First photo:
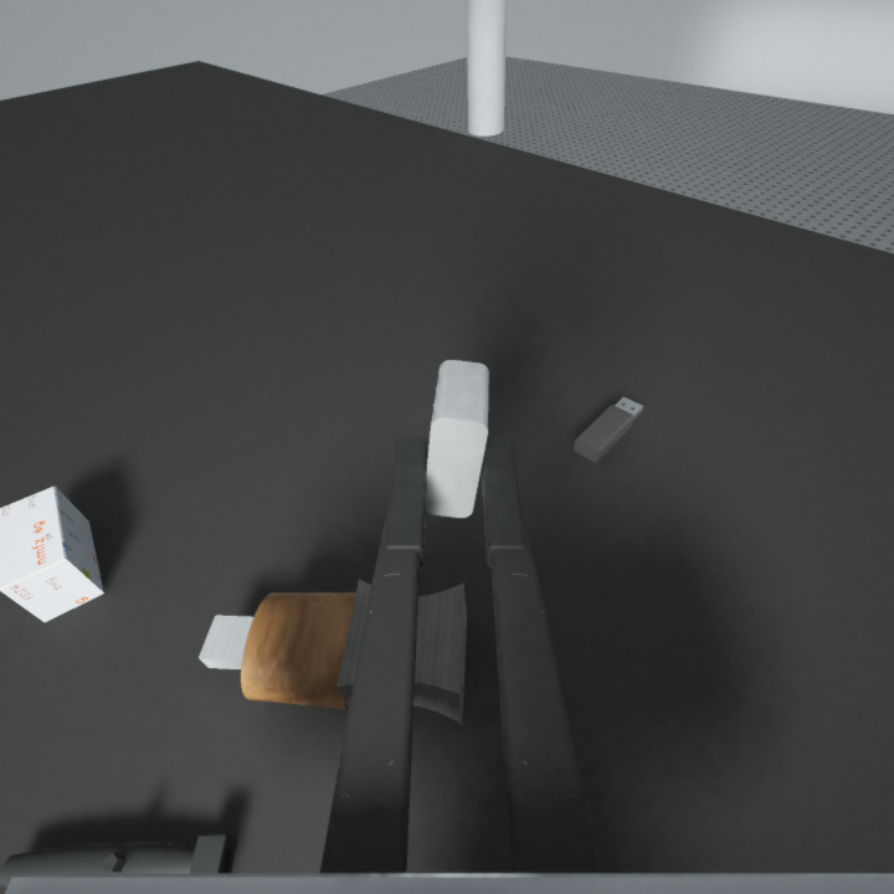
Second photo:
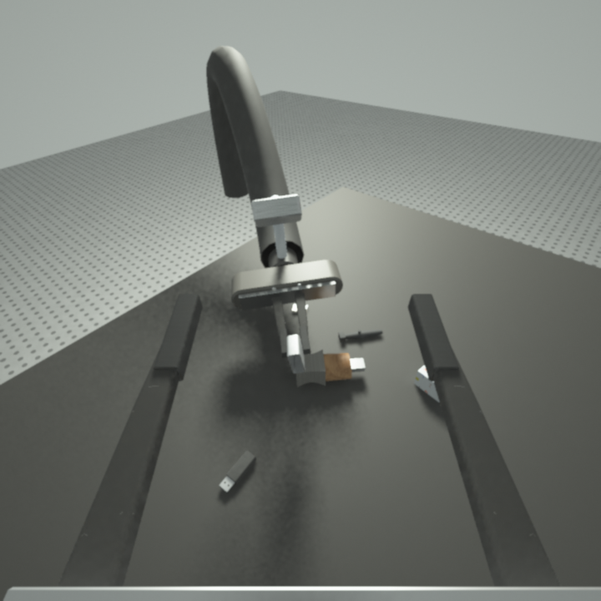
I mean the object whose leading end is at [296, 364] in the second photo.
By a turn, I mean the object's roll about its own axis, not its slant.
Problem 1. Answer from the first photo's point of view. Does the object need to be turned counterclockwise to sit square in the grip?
yes
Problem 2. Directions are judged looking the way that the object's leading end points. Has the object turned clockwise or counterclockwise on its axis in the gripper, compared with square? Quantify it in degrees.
5° clockwise
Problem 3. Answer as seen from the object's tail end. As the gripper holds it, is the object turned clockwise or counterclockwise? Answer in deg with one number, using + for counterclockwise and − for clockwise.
-5
